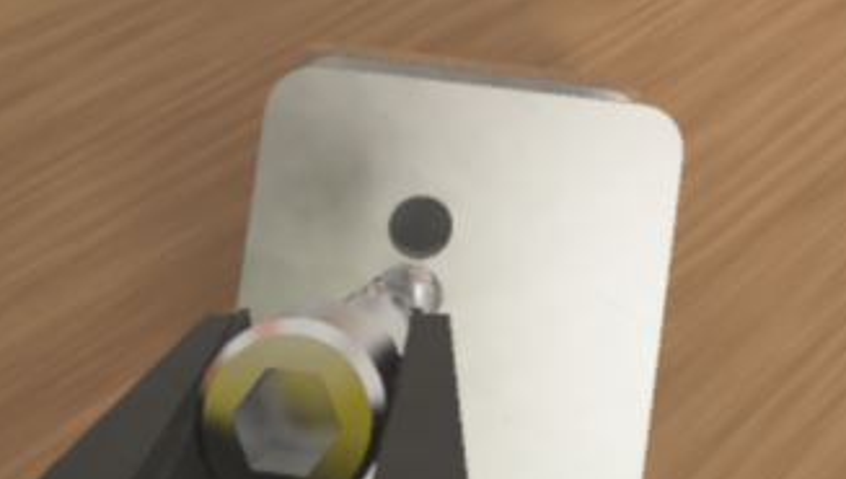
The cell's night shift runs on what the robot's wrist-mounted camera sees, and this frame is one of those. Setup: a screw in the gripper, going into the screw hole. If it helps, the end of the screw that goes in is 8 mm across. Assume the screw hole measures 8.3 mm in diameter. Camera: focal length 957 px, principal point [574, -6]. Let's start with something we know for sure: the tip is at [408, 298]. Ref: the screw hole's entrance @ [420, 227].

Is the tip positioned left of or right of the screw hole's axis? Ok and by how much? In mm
1.4 mm left

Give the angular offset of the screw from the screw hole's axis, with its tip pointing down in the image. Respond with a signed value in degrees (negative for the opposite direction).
7

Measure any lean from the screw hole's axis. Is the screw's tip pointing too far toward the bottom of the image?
Yes

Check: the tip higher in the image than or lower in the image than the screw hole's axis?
lower

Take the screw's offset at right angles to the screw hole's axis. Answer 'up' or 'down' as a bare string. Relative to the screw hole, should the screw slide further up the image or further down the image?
up

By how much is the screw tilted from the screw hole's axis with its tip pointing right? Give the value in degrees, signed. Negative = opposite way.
9

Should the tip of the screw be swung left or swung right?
It should be swung left.
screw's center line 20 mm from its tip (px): [367, 339]
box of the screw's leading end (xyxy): [372, 261, 443, 334]
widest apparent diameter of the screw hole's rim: 66 px
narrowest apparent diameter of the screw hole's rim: 63 px
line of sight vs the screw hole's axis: 13°
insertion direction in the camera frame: [-0.16, 0.01, 0.99]

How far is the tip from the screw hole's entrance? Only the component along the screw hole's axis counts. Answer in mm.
Hard to tell when looking along the axis: roughly 12 to 26 mm. A look from the side would help.
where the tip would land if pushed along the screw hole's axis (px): [409, 254]
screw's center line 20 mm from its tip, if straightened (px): [405, 366]
